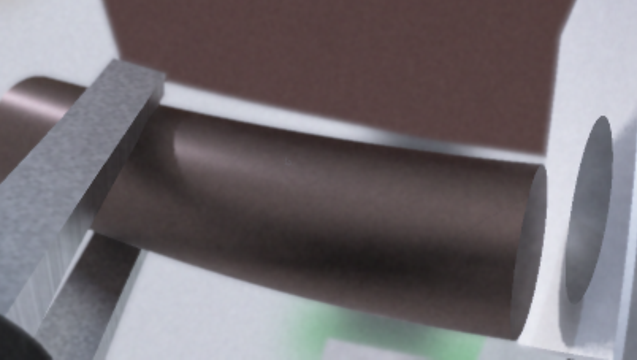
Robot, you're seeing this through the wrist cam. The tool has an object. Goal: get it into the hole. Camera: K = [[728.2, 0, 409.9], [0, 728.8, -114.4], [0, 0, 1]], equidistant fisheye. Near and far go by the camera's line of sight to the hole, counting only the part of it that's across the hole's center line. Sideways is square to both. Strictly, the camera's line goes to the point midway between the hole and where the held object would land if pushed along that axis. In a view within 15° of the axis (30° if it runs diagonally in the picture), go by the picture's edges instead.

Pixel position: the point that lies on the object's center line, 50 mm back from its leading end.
x=223, y=195
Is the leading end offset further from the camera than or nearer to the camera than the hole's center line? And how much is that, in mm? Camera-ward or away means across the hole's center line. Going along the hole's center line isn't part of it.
Further, 4 mm
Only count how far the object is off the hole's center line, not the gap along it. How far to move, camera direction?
4 mm toward the camera.
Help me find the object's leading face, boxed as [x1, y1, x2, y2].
[510, 164, 547, 340]
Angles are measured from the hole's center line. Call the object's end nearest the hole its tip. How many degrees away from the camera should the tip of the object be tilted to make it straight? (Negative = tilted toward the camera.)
14.8°
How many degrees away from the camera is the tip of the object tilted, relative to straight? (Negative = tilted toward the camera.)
-14.8°
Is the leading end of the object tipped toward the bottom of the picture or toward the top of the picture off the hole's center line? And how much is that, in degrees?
Up, 1.2°
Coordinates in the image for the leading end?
x=531, y=252
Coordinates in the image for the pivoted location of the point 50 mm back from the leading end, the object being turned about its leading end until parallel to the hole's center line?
x=190, y=182
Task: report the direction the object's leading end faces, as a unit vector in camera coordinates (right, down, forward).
[0.94, 0.02, -0.33]
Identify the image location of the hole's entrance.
x=587, y=209
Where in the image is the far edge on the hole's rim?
x=570, y=210
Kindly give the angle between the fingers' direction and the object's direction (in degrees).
105.1°
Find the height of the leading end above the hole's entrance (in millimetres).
6 mm
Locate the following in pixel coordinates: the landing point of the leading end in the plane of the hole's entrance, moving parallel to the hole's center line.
x=574, y=257
